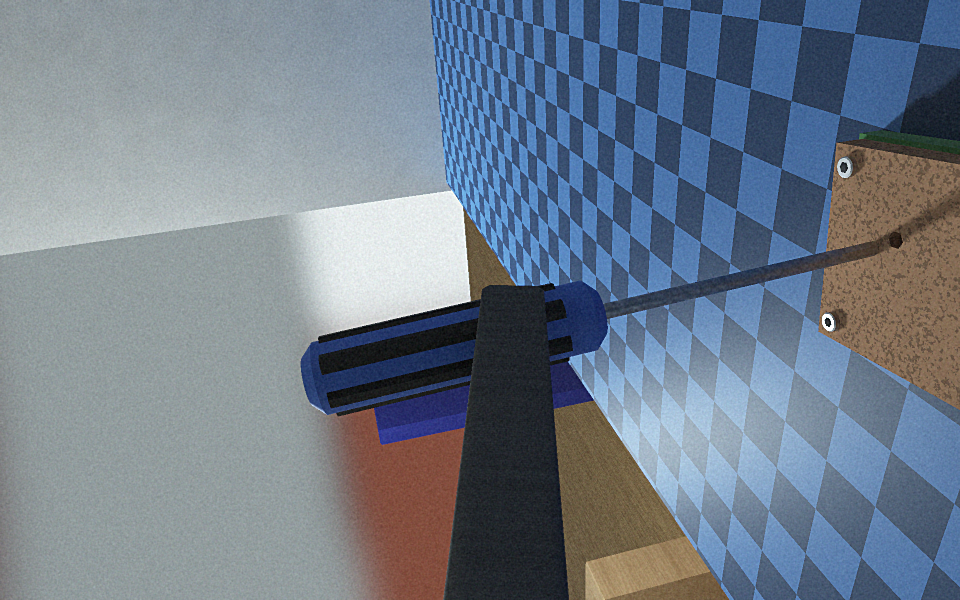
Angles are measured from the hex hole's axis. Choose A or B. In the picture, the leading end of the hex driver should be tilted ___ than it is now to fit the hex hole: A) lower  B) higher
A
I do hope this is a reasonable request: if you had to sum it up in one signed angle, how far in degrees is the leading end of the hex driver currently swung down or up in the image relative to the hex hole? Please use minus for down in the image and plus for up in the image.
+3°
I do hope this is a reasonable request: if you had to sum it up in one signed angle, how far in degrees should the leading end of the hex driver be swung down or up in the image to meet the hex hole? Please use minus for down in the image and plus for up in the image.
-3°
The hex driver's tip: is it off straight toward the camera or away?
Toward, by 6°.
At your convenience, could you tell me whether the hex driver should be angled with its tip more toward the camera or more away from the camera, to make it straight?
Away
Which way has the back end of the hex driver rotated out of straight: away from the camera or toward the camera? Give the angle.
Away from the camera, 6°
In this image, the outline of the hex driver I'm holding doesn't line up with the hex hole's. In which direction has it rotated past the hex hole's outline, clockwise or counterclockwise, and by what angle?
Clockwise, 22°.
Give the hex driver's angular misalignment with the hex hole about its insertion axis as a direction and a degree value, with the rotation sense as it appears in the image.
clockwise 22 deg
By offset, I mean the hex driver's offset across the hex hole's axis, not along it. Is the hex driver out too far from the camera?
Yes
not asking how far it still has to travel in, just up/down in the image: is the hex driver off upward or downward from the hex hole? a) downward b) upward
a
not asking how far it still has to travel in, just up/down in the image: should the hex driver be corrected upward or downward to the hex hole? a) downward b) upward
b
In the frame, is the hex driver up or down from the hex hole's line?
It's down from the line in the frame.
